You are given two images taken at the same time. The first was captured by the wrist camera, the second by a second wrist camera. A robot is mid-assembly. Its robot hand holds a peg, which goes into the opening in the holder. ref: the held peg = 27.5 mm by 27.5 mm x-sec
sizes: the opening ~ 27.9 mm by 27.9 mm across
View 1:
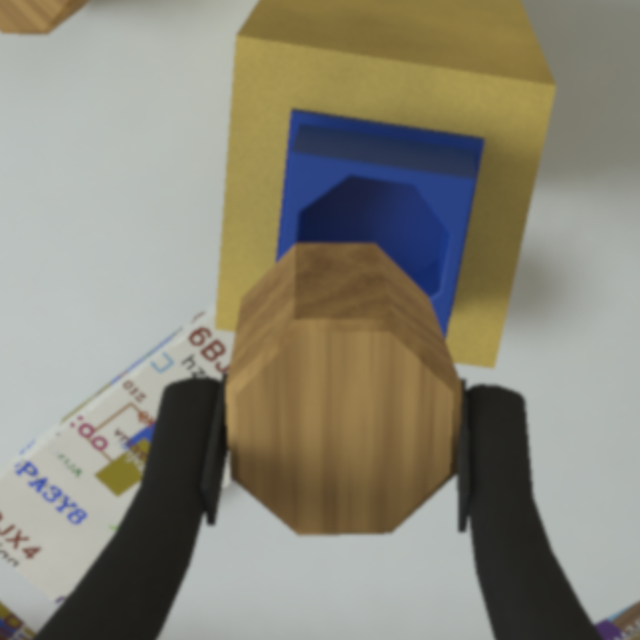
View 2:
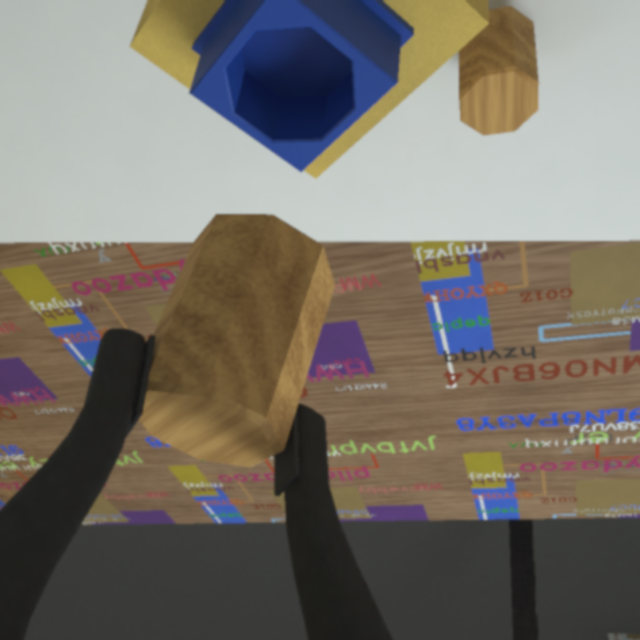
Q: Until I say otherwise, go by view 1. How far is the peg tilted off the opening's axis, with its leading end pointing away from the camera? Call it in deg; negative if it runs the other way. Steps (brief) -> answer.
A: If it were straight, the peg would be seen about 26° from end-on
It's seen about 17° from end-on
Its rear end leans 26 - 17 = 9° toward the camera, so its leading end points away from the camera
So: 9

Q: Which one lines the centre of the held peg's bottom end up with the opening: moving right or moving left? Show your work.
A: Leading end at (335, 332), opening at (371, 253)
Gap along the axis ≈ 45.5 mm
Pushed straight in, it lands at (350, 224)
Its miss has a component of 23.6 px left
Scale that way ≈ 5.4 px/mm
Offset = 23.6 / 5.4 = 4.4 mm
So: right

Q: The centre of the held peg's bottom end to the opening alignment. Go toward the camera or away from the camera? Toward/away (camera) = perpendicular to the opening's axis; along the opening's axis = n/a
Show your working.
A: View 1: leading end at (335, 332), opening at (371, 253)
View 2: leading end at (265, 258), opening at (290, 89)
Let g be the gap along the axis, d the offset away from view 1's camera, and s the offset to the right in view 1
s ≈ -4.4 mm
In view 1 it looks 12.1 mm out along the axis: 0.37 g + 0.93 d + 0.03 s = 12.1
In view 2 it looks 31.7 mm out along the axis: 0.58 g - 0.72 d - 0.38 s = 31.7
Solving: g = 45.6 mm, d = -5.0 mm
So: away

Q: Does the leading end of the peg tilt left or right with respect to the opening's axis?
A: left

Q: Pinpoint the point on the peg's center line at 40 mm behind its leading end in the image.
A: (345, 435)

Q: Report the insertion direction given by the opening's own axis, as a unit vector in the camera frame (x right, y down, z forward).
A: [0.02, -0.52, 0.86]

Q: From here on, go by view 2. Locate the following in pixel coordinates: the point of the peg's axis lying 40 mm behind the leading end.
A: (201, 430)

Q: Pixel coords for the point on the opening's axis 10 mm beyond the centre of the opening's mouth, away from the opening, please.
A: (284, 117)

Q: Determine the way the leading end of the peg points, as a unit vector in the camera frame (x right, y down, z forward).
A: [0.29, -0.85, 0.44]

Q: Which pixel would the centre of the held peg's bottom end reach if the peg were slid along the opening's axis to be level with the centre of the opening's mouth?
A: (291, 114)

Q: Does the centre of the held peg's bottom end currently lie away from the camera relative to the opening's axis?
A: yes

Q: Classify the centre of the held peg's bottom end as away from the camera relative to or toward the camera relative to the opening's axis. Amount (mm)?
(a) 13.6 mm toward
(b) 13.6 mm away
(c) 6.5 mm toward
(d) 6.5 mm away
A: d
